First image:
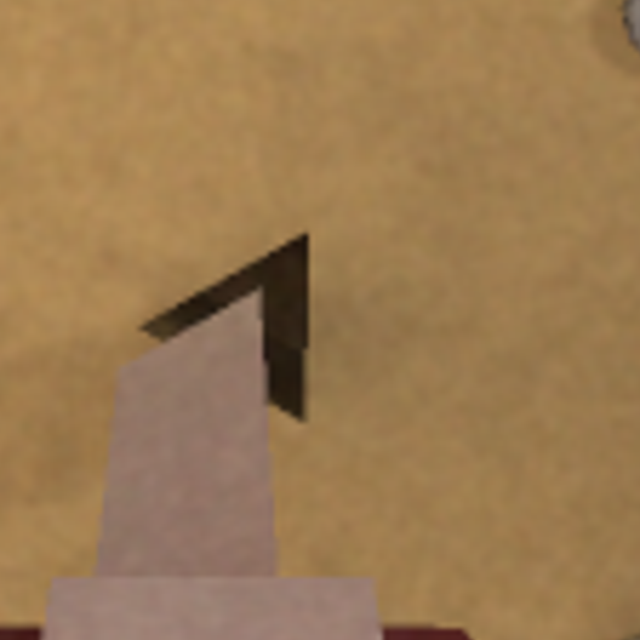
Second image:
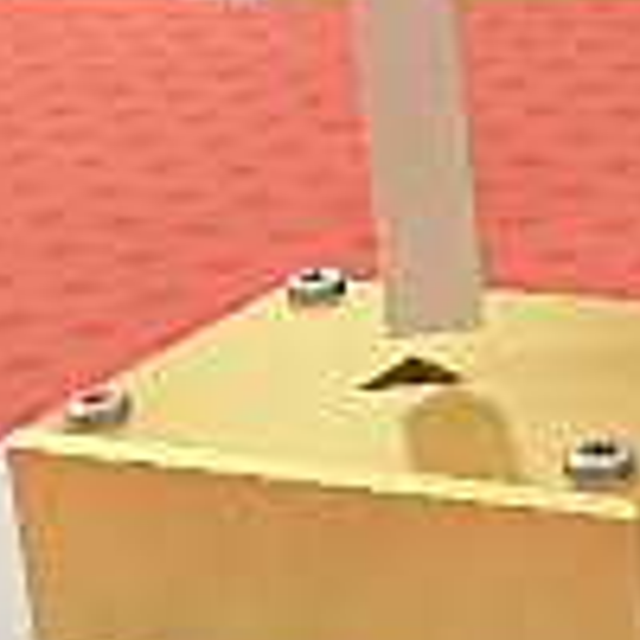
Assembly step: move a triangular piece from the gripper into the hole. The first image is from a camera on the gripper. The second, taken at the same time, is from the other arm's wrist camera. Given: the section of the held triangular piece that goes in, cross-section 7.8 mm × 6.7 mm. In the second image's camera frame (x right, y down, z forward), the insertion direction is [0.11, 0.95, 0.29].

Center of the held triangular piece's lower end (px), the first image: x=212, y=368
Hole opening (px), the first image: x=250, y=328
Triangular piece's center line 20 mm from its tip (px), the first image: x=212, y=484
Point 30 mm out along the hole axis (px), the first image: x=227, y=458
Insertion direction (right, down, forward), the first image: [0.04, -0.24, 0.97]
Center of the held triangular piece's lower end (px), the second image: x=436, y=328
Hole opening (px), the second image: x=413, y=375
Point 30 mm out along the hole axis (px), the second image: x=376, y=7
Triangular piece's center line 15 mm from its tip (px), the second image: x=416, y=143
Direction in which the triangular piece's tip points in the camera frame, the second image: [0.12, 0.97, 0.22]
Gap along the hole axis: 3.7 mm
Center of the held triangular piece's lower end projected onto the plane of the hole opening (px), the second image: x=440, y=371
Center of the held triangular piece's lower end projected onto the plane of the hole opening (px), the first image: x=215, y=354
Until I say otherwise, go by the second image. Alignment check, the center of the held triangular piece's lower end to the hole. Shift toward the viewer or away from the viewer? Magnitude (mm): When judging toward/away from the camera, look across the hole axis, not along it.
Toward, 0.2 mm
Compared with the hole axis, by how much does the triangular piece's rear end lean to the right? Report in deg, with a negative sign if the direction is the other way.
0
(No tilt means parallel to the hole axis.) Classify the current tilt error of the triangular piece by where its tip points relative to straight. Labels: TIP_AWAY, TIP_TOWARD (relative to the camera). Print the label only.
TIP_TOWARD
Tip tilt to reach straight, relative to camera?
4° away from the camera.
